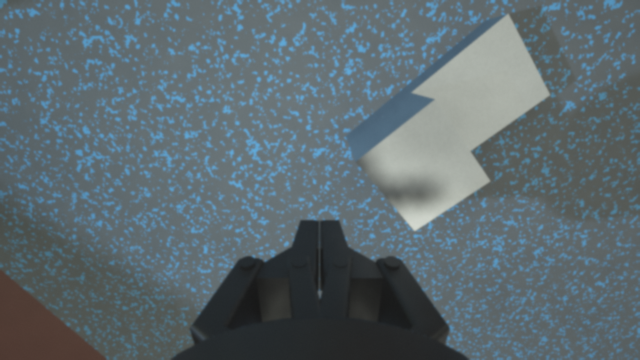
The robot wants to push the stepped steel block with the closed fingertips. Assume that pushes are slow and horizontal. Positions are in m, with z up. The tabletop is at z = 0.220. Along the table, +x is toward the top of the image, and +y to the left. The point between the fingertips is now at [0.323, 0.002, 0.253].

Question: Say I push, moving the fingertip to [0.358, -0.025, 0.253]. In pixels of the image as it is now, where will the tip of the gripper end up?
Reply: [397, 154]

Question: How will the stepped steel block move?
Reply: It slides, and turns clockwise by about 20° (seen from above).

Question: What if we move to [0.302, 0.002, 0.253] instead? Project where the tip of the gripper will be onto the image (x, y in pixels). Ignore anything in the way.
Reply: [319, 281]
